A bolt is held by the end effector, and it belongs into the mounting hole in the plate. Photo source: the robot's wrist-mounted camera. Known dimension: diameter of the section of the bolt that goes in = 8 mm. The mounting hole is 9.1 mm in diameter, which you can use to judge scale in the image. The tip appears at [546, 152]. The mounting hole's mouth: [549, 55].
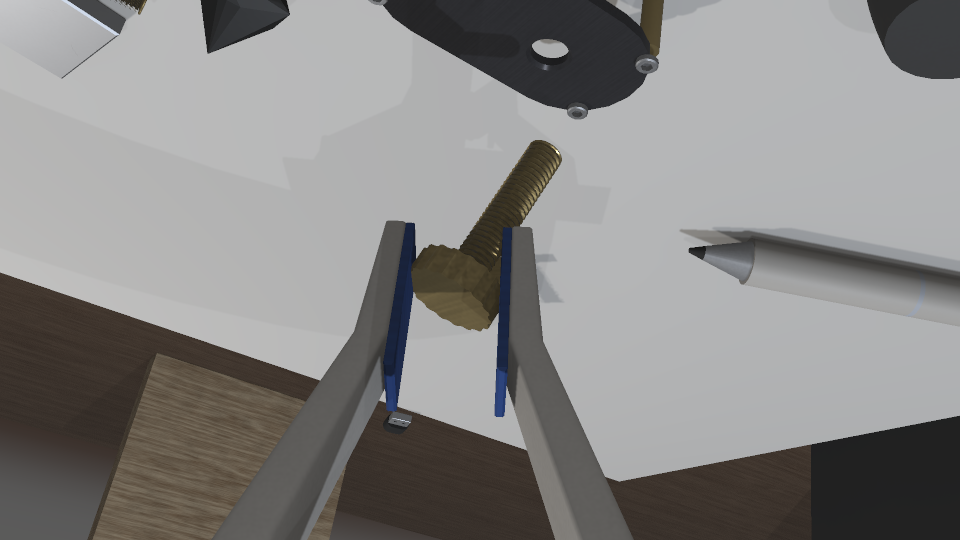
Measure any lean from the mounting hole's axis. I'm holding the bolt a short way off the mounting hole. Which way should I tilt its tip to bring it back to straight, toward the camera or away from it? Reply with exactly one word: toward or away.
toward
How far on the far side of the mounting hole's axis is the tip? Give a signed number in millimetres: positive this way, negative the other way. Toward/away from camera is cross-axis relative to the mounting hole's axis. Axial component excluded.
-4.5
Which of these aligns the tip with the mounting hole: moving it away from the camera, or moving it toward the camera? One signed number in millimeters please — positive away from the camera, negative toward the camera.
4.5
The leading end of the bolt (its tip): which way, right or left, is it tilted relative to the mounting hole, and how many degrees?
Right, 21°
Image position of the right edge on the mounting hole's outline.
[568, 58]
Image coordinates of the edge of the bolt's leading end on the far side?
[544, 162]
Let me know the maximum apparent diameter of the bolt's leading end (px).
36 px
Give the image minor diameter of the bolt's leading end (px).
20 px
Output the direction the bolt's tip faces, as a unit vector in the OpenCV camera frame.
[0.50, -0.75, 0.43]
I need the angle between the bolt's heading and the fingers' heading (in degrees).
32°
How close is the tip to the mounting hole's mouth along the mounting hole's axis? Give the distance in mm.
30.0 mm
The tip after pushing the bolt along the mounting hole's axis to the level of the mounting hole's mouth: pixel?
[562, 43]
